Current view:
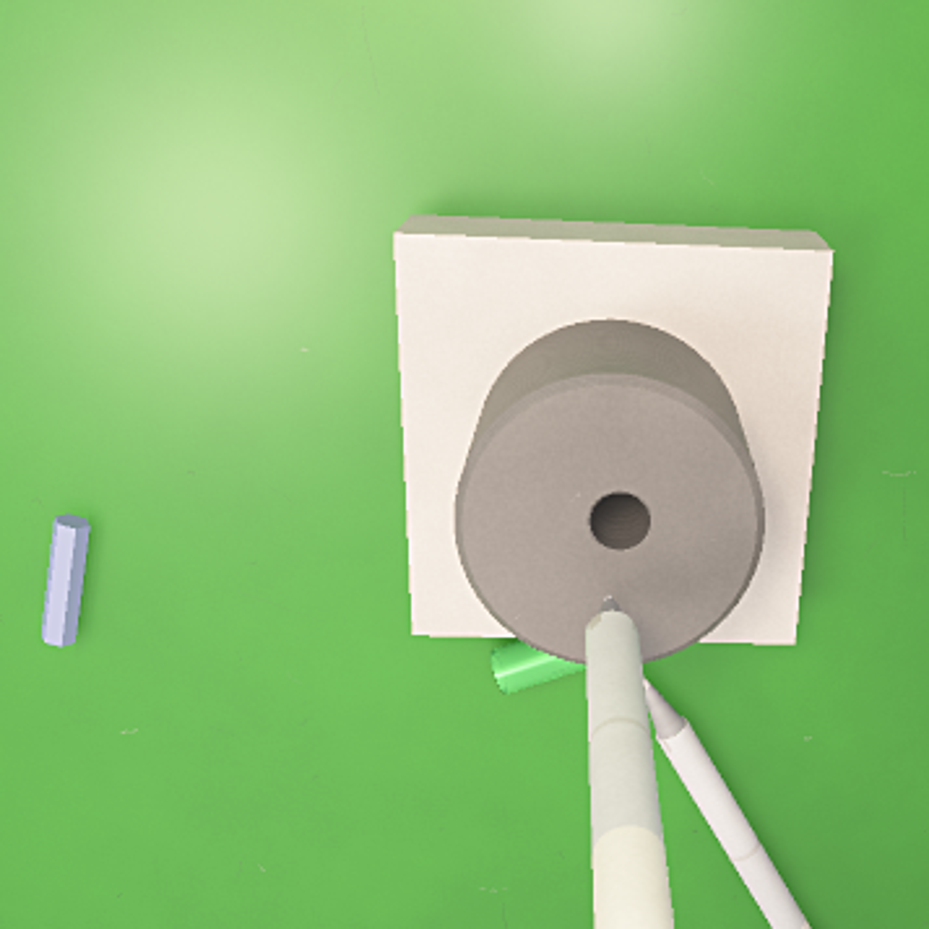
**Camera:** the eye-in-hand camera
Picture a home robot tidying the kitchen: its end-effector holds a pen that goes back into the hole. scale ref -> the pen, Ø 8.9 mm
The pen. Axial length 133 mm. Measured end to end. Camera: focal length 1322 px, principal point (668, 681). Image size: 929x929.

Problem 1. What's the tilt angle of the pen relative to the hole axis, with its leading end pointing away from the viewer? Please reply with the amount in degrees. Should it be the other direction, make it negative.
2

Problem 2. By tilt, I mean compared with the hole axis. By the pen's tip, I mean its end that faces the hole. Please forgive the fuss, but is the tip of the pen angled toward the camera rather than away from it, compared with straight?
No

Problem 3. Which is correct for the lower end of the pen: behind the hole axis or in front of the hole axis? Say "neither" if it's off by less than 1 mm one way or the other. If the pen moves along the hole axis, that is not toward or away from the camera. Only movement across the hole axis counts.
Behind

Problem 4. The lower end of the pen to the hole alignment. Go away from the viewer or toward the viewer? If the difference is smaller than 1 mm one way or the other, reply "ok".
Toward

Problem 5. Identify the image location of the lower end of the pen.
(608, 596)

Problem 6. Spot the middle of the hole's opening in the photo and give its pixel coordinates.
(620, 522)

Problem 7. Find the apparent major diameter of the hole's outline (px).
61 px

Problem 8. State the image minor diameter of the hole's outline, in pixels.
57 px

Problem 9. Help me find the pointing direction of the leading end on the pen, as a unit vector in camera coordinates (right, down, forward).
[-0.07, -0.42, 0.90]

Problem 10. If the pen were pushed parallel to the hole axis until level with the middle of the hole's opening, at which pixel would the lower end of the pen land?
(608, 596)

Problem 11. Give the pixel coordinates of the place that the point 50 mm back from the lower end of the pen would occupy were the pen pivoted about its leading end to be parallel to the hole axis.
(608, 732)
